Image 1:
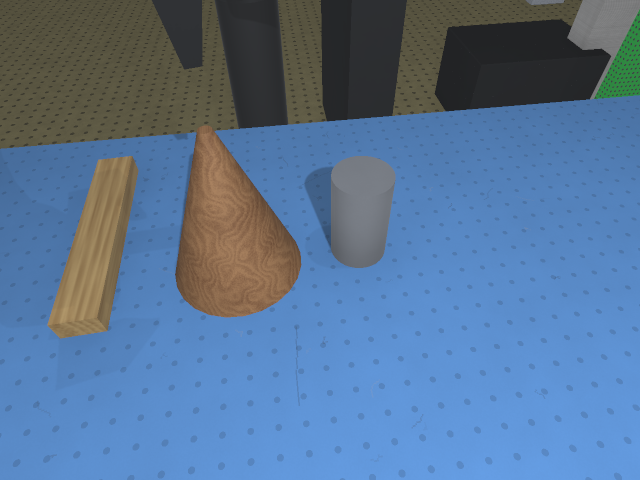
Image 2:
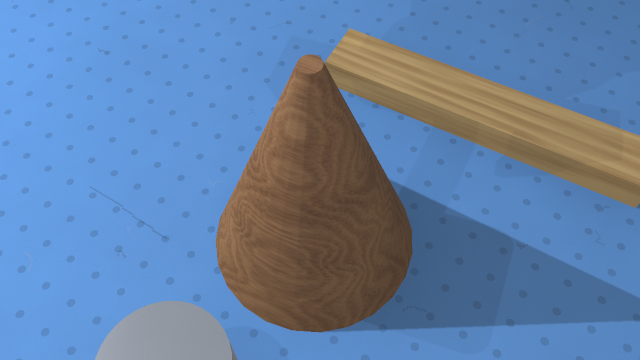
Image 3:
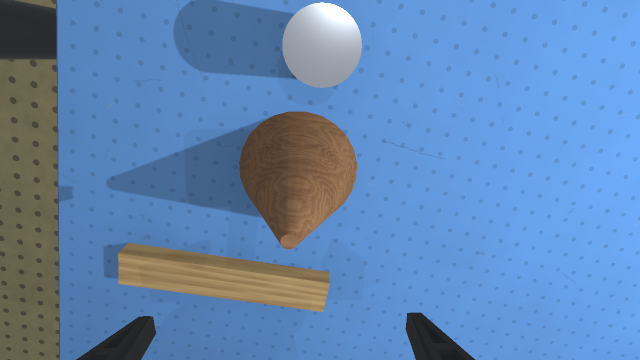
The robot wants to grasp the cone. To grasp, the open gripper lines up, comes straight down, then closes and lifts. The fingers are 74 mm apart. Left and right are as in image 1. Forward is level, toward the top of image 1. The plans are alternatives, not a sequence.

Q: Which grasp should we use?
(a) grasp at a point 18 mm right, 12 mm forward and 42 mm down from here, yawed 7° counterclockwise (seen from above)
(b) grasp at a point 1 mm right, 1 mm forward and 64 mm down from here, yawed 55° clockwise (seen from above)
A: (b)

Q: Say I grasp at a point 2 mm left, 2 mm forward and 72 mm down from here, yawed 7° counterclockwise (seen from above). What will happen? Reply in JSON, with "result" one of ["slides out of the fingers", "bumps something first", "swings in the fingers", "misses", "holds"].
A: {"result": "holds"}

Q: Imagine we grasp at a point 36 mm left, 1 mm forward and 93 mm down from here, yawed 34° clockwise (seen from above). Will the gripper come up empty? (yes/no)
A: yes
